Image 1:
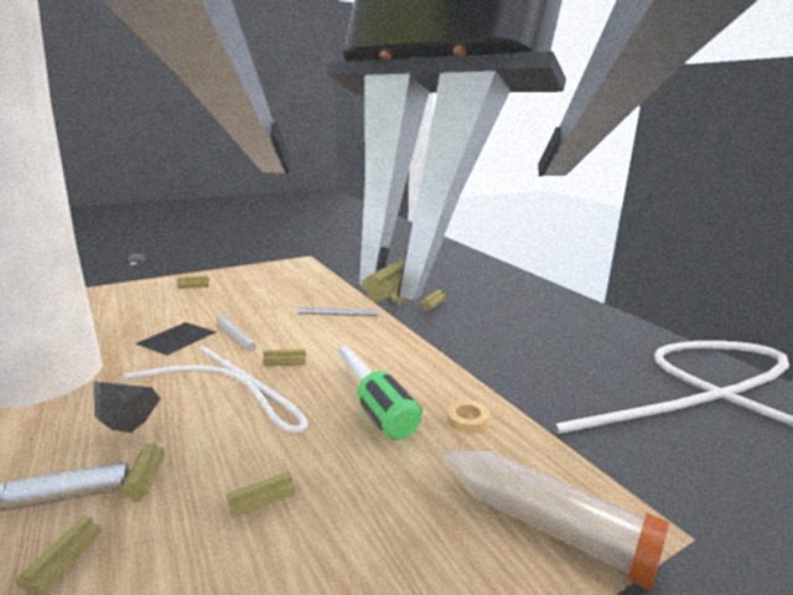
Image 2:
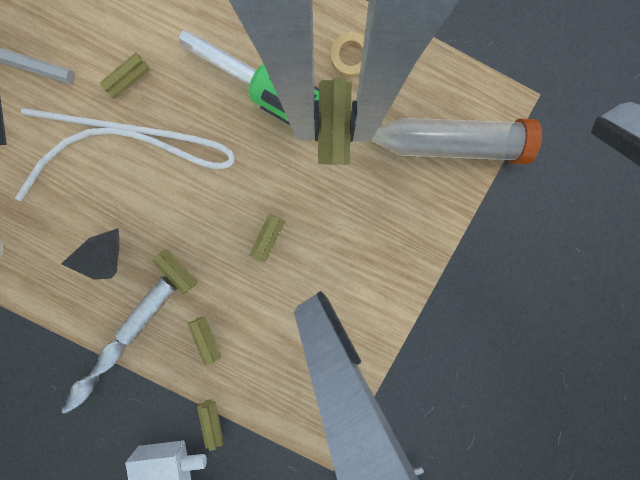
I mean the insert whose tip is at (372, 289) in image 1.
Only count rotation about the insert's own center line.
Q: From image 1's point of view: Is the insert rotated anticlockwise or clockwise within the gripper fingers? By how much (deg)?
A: 15° clockwise
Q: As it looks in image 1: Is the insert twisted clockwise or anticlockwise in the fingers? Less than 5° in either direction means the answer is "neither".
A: Clockwise
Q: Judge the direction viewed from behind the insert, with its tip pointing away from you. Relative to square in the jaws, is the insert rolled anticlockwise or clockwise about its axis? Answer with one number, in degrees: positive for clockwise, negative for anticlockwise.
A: -15
